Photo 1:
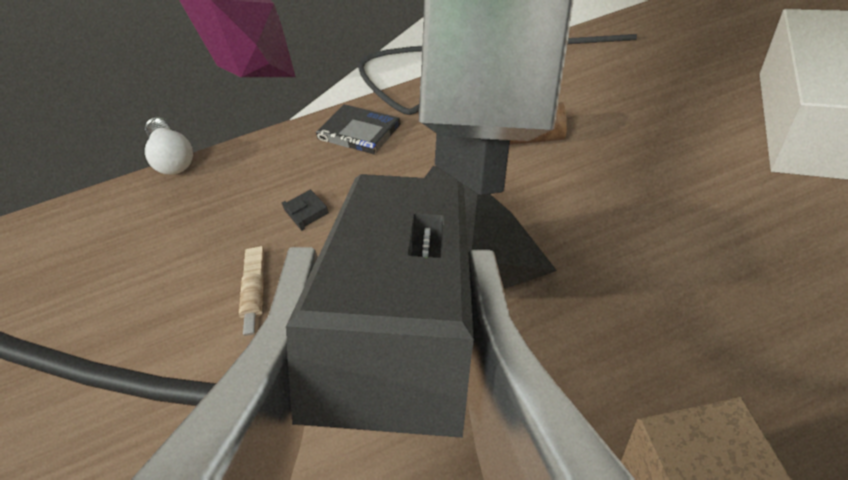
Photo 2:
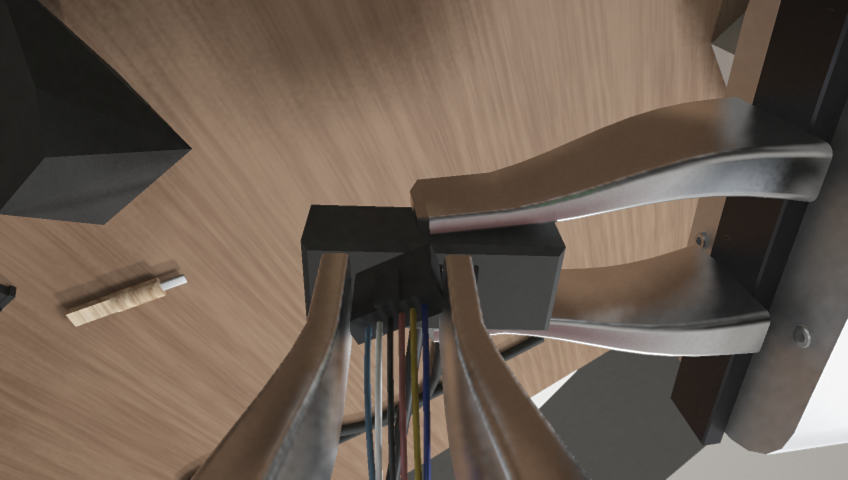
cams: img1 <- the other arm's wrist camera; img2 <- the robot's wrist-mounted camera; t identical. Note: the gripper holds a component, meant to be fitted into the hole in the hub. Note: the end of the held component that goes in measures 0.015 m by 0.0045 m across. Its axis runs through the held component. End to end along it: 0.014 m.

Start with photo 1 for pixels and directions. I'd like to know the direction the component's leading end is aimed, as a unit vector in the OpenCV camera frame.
[-0.04, 0.90, 0.43]
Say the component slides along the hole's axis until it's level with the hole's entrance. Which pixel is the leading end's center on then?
(464, 214)
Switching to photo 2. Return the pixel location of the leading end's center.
(396, 266)
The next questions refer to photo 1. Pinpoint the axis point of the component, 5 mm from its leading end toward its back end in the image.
(469, 147)
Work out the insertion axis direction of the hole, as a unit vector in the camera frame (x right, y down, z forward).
[-0.04, 0.90, 0.43]
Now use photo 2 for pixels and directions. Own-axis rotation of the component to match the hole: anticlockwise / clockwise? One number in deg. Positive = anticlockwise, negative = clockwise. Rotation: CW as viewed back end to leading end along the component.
-28
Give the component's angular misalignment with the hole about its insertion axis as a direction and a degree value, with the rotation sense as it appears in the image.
anticlockwise 28 deg
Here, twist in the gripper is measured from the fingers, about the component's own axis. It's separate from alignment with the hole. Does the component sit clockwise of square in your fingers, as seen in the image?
No
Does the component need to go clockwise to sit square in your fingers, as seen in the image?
Yes
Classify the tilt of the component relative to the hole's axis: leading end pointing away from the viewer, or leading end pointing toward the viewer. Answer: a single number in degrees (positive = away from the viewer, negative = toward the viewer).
0
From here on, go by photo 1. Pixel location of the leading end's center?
(467, 178)
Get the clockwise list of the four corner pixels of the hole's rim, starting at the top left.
(413, 213), (443, 215), (442, 258), (407, 256)
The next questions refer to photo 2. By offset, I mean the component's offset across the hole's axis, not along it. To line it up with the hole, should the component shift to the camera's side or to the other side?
the other side
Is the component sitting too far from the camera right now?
No
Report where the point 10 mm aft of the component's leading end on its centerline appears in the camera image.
(396, 300)
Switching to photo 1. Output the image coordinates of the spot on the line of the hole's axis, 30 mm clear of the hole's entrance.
(439, 19)
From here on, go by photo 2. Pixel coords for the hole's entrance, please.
(439, 274)
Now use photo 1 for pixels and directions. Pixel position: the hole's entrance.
(426, 233)
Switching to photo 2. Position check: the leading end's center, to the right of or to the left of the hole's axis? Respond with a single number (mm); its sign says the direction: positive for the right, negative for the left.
-8
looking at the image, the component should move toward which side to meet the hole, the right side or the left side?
the right side
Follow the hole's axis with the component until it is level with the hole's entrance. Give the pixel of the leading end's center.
(397, 248)
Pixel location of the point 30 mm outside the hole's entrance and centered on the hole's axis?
(450, 388)
